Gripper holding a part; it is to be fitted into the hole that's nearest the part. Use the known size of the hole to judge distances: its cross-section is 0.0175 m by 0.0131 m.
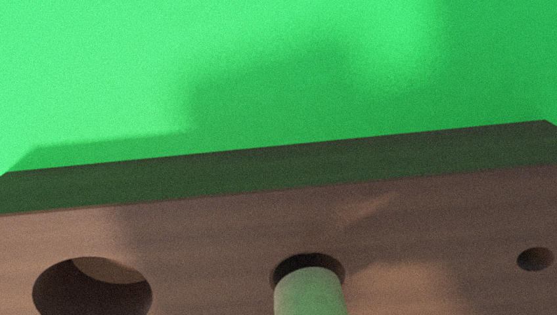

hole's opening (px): (309, 278)
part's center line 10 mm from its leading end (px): (310, 311)
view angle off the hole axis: 32.4 degrees
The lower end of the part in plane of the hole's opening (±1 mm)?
no
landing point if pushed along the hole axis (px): (305, 275)
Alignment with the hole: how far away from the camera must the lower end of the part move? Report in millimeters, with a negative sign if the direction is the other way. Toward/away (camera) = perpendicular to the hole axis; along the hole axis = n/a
1
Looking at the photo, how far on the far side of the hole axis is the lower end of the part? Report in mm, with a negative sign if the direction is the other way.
-1
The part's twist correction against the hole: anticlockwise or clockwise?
The twist correction is clockwise.
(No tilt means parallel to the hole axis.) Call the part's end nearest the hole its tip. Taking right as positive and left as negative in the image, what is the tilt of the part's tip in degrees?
-2.4°
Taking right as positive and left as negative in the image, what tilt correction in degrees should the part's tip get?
2.4°
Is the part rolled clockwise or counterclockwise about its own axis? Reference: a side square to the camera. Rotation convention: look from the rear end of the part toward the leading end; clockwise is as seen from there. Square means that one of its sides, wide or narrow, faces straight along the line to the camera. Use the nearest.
counterclockwise
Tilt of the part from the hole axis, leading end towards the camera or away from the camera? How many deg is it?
away, 3.6 degrees
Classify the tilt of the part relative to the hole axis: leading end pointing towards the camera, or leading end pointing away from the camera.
away
